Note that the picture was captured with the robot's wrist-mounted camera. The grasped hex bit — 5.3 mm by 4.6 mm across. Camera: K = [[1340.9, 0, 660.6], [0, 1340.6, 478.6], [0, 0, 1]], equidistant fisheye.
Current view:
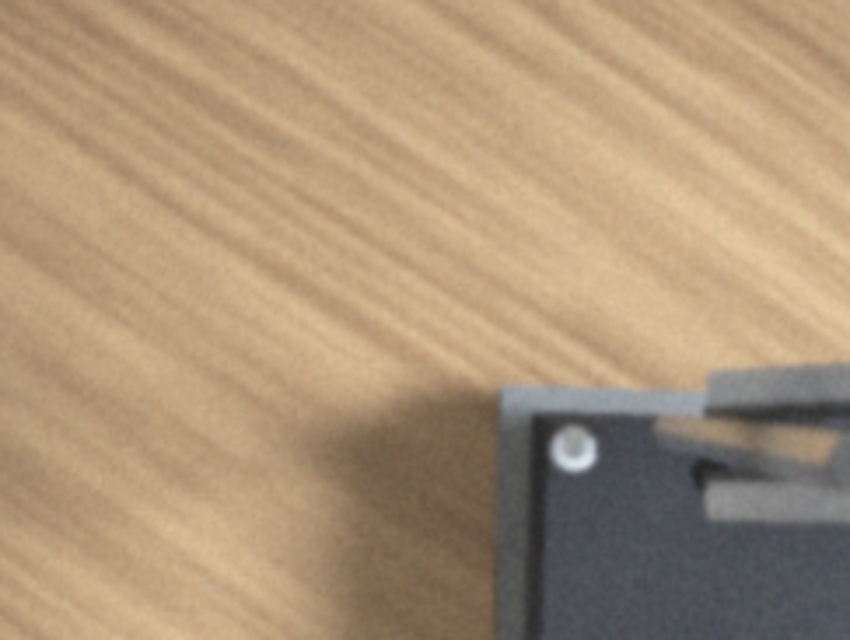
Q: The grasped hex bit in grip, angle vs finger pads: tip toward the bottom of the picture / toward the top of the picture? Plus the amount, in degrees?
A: 4° up
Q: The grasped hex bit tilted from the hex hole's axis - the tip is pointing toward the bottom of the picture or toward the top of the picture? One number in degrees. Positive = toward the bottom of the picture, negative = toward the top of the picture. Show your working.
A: Tip at (670, 429)
50 mm back along its center line: (754, 445)
If it were straight, that would be at (754, 412)
The difference has a component of 32.8 px toward the bottom of the picture
At about 9.72 px/mm, that's 32.8 / 9.72 = 3.4 mm
Its rear end leans asin(3.4 / 50) = 4° that way, so its tip points toward the top of the picture
Answer: -4
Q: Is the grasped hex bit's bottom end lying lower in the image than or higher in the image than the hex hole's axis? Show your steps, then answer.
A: Tip at (670, 429), hex hole at (709, 473)
Gap along the axis ≈ 7.0 mm
Pushed straight in, it lands at (662, 431)
Its miss has a component of 41.8 px toward the top of the picture
Scale that way ≈ 6.9 px/mm
Offset = 41.8 / 6.9 = 6.1 mm
Answer: higher
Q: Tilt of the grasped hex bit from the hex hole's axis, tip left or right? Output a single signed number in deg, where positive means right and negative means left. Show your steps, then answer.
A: Tip at (670, 429)
50 mm back along its center line: (754, 445)
If it were straight, that would be at (754, 412)
The difference has a component of 0.6 px right
At about 9.46 px/mm, that's 0.6 / 9.46 = 0.1 mm
Its rear end leans asin(0.1 / 50) = 0° that way
Answer: 0
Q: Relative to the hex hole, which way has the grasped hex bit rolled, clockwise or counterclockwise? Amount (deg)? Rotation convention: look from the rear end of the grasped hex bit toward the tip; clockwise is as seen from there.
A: 2° counterclockwise
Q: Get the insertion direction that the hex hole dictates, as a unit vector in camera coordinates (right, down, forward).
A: [-0.17, 0.00, 0.99]
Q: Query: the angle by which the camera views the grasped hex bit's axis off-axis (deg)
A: 10
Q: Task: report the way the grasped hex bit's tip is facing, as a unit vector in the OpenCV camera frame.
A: [-0.17, -0.07, 0.98]
